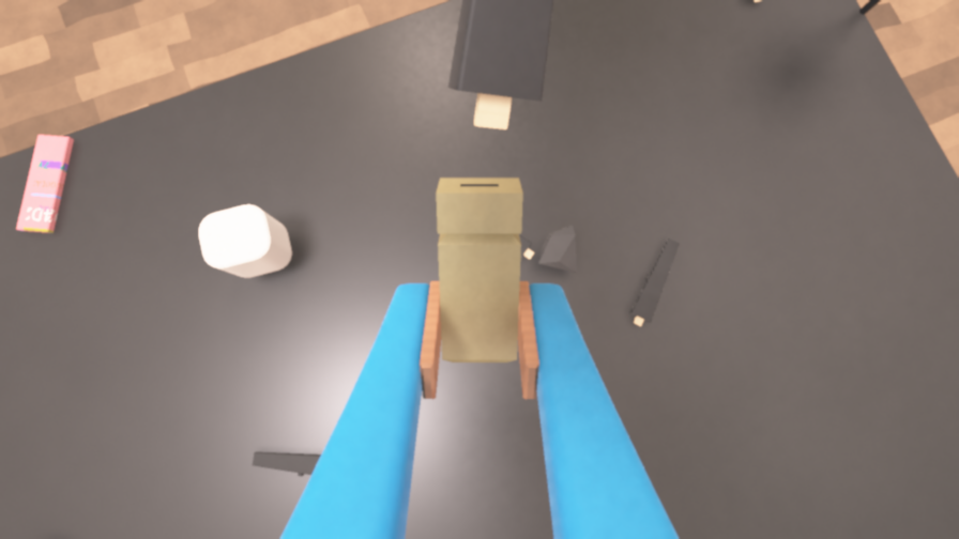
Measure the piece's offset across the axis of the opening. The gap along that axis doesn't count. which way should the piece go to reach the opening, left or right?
left
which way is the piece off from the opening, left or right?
right
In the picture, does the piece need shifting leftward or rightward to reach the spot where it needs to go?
It needs shifting leftward.
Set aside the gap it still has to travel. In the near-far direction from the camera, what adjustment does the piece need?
Move it nearer the camera.
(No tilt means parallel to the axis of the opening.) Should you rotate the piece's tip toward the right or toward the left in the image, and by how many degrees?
Toward the right, 8°
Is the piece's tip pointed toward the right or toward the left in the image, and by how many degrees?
Toward the left, 8°
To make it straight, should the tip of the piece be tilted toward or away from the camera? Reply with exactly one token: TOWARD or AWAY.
AWAY
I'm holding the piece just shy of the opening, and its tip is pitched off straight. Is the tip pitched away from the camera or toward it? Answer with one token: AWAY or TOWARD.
TOWARD
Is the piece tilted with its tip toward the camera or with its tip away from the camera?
It's tilted 3° with its tip toward the camera.
